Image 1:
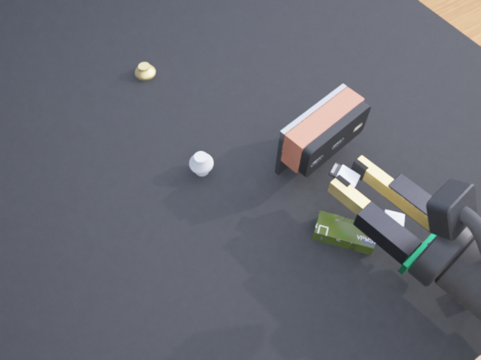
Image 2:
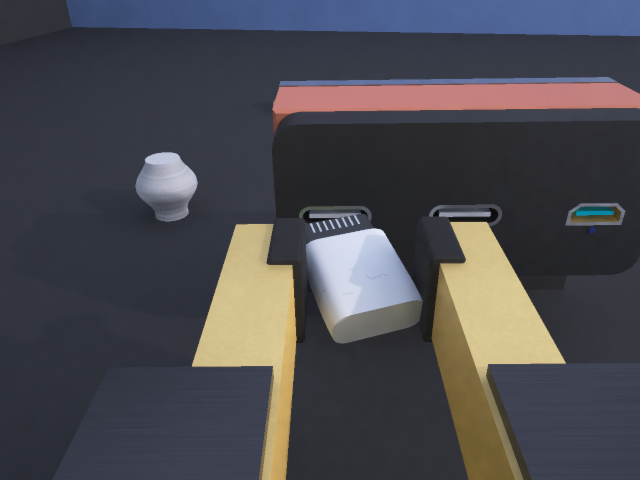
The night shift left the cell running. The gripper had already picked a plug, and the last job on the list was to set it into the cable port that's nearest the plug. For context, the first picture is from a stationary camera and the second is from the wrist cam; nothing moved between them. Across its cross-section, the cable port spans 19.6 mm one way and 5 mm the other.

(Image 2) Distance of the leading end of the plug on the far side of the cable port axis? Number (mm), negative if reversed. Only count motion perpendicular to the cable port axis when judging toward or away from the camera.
-9.2
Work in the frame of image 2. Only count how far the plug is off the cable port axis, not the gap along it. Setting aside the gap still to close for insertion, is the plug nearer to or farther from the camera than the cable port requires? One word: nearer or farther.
nearer
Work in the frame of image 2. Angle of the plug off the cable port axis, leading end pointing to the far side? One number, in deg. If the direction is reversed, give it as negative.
-13
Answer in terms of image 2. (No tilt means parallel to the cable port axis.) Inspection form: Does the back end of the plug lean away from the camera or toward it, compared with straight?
The back end leans 13° away from the camera.
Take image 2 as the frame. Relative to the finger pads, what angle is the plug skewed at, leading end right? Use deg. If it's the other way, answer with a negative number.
-17
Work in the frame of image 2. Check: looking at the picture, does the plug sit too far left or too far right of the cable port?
Too far left
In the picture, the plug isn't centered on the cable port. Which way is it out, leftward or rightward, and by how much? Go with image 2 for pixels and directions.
Leftward, 0.9 mm
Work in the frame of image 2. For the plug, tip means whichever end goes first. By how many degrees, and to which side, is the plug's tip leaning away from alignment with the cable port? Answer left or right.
17 degrees, left
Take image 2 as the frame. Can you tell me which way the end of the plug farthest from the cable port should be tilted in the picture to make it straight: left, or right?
Left
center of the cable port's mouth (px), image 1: (316, 161)
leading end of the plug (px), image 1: (331, 168)
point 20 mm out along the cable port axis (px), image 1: (329, 171)
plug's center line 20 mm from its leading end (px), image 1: (346, 177)
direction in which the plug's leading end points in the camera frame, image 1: [-0.85, -0.52, 0.07]
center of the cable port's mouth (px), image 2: (335, 217)
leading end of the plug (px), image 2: (332, 225)
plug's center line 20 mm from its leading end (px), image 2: (359, 280)
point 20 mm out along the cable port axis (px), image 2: (336, 251)
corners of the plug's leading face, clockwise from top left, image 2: (295, 225), (367, 211), (366, 225), (296, 239)
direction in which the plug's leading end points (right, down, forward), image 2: [-0.30, -0.64, 0.70]
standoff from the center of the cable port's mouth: 22.2 mm
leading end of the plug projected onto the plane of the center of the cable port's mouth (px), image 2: (331, 189)
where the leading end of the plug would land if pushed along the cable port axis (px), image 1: (317, 157)
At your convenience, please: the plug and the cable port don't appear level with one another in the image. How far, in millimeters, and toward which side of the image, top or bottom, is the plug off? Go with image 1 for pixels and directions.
Toward the top, 4.1 mm
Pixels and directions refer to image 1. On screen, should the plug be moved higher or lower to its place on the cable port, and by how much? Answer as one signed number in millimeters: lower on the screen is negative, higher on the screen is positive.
-4.1 mm
